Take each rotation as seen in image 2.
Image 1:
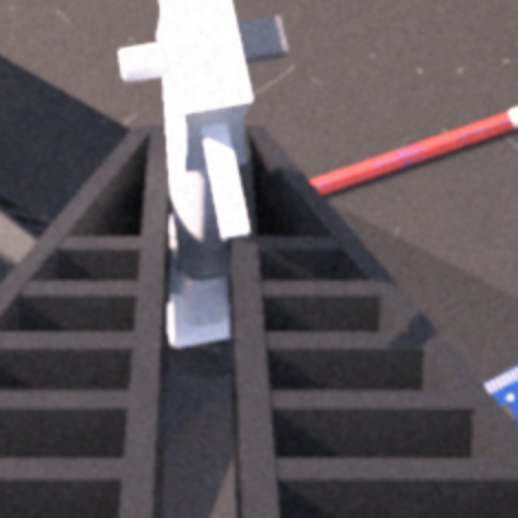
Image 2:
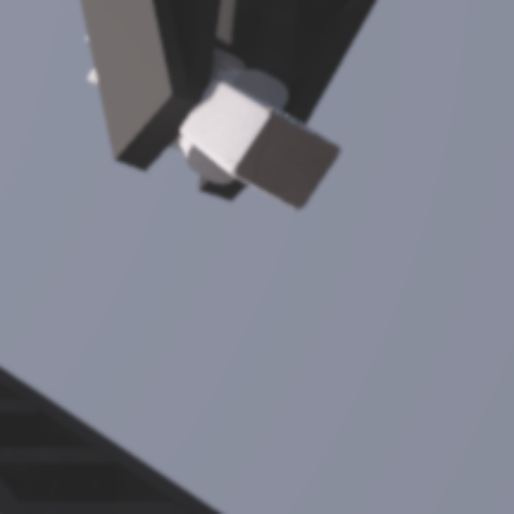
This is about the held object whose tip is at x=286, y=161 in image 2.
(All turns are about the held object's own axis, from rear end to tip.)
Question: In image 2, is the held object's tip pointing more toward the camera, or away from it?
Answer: Toward

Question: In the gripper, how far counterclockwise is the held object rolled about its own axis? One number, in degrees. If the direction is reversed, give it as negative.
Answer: -10.4

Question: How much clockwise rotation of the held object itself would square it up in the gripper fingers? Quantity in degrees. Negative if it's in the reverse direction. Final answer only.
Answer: -10.4
